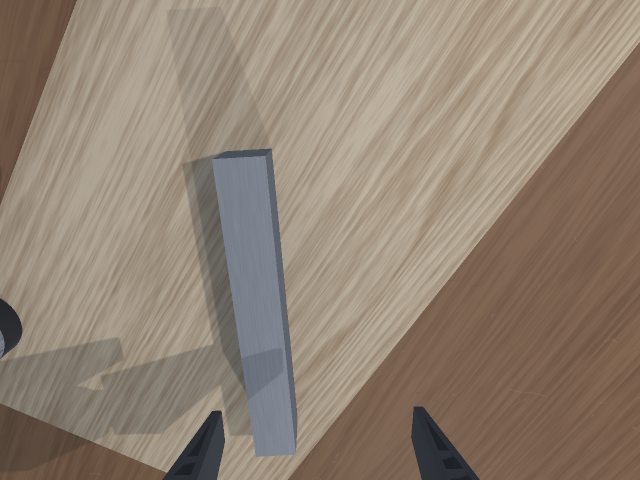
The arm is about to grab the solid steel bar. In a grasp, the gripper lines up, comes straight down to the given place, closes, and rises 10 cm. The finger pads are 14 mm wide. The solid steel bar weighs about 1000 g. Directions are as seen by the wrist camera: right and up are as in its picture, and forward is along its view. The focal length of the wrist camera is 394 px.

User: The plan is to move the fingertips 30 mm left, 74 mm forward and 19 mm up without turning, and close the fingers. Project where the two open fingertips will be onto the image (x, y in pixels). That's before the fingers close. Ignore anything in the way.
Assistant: [201, 327] and [325, 325]

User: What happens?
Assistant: It's held firmly, and lifts cleanly.

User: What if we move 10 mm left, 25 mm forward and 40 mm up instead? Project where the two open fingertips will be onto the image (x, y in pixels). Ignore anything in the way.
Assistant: [213, 302] and [373, 299]

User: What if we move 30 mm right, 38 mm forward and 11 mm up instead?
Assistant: [310, 361] and [459, 358]

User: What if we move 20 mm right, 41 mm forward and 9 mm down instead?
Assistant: [289, 403] and [435, 400]

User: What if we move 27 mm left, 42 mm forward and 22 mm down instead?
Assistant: [187, 431] and [333, 428]

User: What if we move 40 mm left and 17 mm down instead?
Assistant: [110, 474] and [300, 470]

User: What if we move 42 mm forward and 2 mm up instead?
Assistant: [245, 378] and [391, 375]
